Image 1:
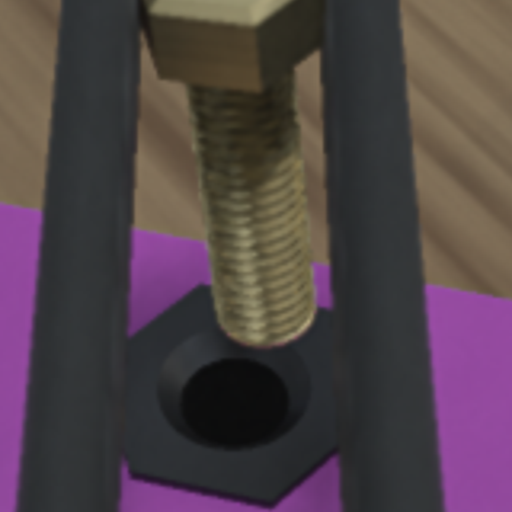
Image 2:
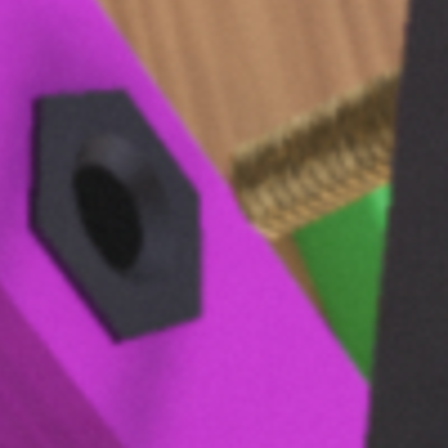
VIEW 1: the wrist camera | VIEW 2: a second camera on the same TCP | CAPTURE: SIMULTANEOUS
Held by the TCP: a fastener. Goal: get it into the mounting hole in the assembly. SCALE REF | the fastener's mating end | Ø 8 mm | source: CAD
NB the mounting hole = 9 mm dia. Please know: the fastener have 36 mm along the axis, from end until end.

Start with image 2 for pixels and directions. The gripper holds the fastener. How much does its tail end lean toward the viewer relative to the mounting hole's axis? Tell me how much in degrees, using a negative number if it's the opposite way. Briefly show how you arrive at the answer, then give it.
If it were straight, the fastener would be seen about 61° from end-on
It's seen about 59° from end-on
Its tail end leans 61 - 59 = 2° toward the viewer, so its tip points away from the viewer
=> +2
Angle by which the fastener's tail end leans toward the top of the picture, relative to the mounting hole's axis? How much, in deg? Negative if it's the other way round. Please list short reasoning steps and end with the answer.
Tip at (257, 192)
10 mm back along its center line: (360, 140)
If it were straight, that would be at (364, 146)
The difference has a component of 7.4 px toward the top of the picture
At about 13.2 px/mm, that's 7.4 / 13.2 = 0.6 mm
Its tail end leans asin(0.6 / 10) = 3° that way, so its tip points toward the bottom of the picture
=> +3
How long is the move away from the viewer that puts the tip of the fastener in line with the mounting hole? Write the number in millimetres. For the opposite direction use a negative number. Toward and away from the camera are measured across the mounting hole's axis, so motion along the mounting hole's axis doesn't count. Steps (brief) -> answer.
Image 2: tip at (257, 192), mounting hole at (125, 208)
Image 1: tip at (266, 310), mounting hole at (233, 386)
Let g be the gap along the axis, d the offset away from image 2's camera, and s the offset downward in image 2
s ≈ 3.0 mm
In image 2 it looks 9.5 mm out along the axis: 0.84 g + 0.54 d - 0.01 s = 9.5
In image 1 it looks 2.7 mm across the axis (right is positive): 0.65 d + 0.76 s = 2.7
Solving: g = 10.9 mm, d = 0.6 mm
=> -0.6
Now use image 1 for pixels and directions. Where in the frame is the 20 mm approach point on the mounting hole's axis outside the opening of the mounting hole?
(227, 218)
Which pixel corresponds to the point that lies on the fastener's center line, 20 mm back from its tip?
(245, 125)
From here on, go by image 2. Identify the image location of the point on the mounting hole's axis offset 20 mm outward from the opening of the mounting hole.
(335, 116)
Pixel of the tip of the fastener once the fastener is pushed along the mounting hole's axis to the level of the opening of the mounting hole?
(144, 241)
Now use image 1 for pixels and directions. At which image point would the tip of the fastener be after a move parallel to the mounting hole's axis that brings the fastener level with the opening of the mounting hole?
(268, 398)
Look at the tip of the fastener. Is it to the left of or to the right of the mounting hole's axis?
right
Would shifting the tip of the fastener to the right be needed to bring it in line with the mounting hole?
no
